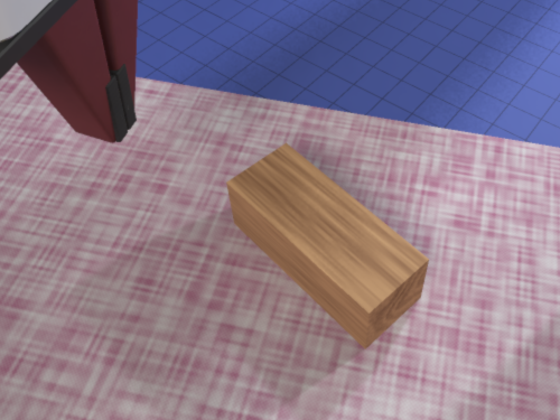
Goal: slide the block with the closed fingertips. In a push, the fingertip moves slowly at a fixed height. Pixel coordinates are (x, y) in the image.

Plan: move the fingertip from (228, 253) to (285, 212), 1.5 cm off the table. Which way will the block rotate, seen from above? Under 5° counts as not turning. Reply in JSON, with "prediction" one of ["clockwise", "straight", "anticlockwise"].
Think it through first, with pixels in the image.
In the image, it goes mostly right.
The center of mass is at (323, 239).
The push's line passes above the center of mass.
Pushing right, above the center of mass, turns it clockwise.
Answer: {"prediction": "clockwise"}
